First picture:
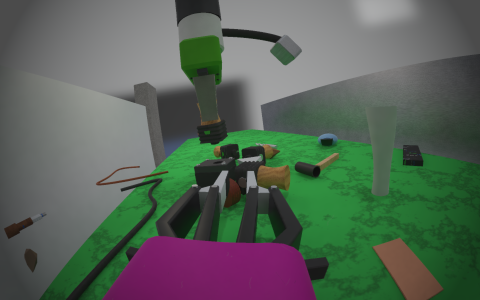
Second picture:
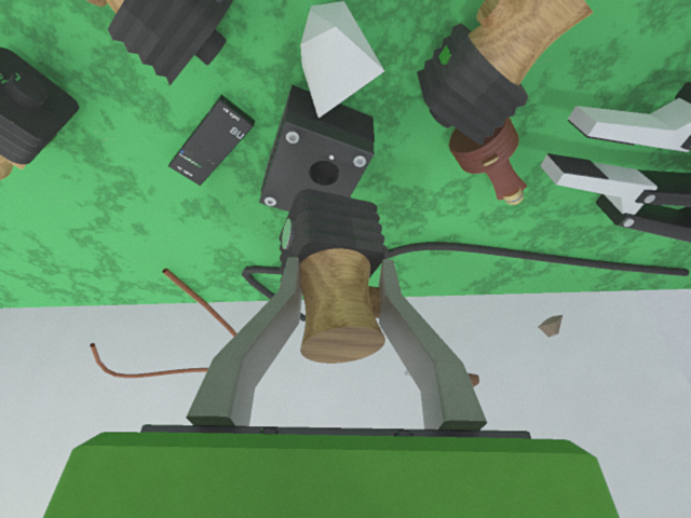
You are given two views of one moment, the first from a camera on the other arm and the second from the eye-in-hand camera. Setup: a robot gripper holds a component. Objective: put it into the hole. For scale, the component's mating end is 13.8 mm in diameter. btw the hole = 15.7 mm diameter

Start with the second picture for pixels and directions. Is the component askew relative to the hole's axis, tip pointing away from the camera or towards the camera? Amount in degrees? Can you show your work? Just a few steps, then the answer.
Tip at [325, 214]
50 mm back along its center line: [338, 308]
If it were straight, that would be at [320, 306]
The difference has a component of 2.7 px away from the camera
At about 1.43 px/mm, that's 2.7 / 1.43 = 1.9 mm
Its tail end leans asin(1.9 / 50) = 2° that way, so its tip points towards the camera
=> towards, 2 degrees

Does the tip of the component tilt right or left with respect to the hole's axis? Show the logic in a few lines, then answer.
Tip at [325, 214]
50 mm back along its center line: [338, 308]
If it were straight, that would be at [320, 306]
The difference has a component of 18.5 px right
At about 2.65 px/mm, that's 18.5 / 2.65 = 7.0 mm
Its tail end leans asin(7.0 / 50) = 8° that way, so its tip points left
=> left

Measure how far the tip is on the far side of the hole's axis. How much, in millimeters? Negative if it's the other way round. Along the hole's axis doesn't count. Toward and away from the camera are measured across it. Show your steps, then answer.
The second picture: tip at [325, 214], hole at [324, 173]
The first picture: tip at [215, 143], hole at [217, 162]
Let g be the gap along the axis, d the offset away from the second picture's camera, and s the offset to the right in the second picture
s ≈ 2.0 mm
In the second picture it looks 18.2 mm out along the axis: 0.61 g + 0.79 d - 0.01 s = 18.2
In the first picture it looks 29.4 mm out along the axis: 0.98 g + 0.02 d - 0.2 s = 29.4
Solving: g = 30.4 mm, d = -0.4 mm
=> -0.4

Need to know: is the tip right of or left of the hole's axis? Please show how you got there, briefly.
Tip at [325, 214], hole at [324, 173]
Gap along the axis ≈ 30.5 mm
Pushed straight in, it lands at [328, 172]
Its miss has a component of 4.0 px right
Scale that way ≈ 1.95 px/mm
Offset = 4.0 / 1.95 = 2.1 mm
=> right
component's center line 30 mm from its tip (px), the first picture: [211, 124]
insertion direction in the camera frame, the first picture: [0.13, 0.98, 0.16]
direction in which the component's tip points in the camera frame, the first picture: [0.17, 0.94, 0.30]
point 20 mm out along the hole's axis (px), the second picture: [322, 199]
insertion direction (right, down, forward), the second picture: [0.01, -0.76, 0.64]
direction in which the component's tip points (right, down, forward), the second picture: [-0.13, -0.79, 0.60]
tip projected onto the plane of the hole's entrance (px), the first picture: [218, 162]
